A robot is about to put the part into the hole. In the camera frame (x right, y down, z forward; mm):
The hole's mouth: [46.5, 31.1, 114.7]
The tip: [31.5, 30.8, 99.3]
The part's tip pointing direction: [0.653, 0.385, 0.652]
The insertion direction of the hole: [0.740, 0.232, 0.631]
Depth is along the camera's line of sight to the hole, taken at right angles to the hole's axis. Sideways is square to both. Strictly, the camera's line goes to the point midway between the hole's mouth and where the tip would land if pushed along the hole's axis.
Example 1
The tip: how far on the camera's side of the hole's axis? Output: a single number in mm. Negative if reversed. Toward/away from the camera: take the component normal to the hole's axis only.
1.4

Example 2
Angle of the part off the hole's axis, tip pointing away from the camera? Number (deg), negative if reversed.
5

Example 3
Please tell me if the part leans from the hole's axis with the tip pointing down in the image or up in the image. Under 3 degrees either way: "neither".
down

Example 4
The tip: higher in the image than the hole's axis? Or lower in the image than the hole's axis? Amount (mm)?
lower, 4.9 mm
